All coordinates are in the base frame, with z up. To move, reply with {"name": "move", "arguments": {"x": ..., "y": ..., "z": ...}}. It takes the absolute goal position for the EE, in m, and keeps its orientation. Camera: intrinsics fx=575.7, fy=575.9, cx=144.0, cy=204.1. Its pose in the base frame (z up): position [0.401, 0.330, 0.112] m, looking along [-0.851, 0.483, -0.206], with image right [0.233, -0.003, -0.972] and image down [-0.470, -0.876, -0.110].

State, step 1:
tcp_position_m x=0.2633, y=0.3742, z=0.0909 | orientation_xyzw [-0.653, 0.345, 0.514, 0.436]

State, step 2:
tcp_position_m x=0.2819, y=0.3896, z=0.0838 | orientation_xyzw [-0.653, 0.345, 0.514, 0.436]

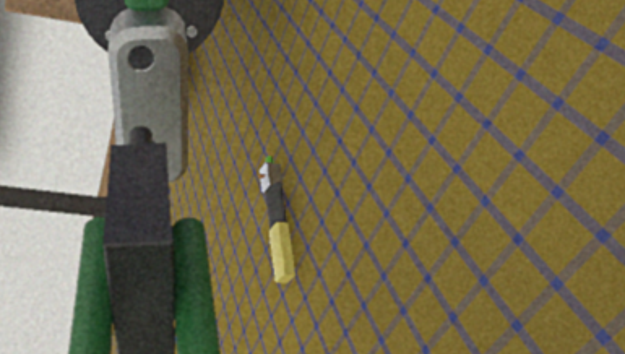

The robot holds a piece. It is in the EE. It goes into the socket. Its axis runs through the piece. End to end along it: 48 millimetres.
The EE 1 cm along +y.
{"name": "move", "arguments": {"x": 0.2819, "y": 0.3996, "z": 0.0838}}
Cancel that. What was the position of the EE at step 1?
x=0.2633, y=0.3742, z=0.0909
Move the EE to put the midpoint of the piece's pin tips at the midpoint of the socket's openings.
{"name": "move", "arguments": {"x": 0.2800, "y": 0.4164, "z": 0.0832}}
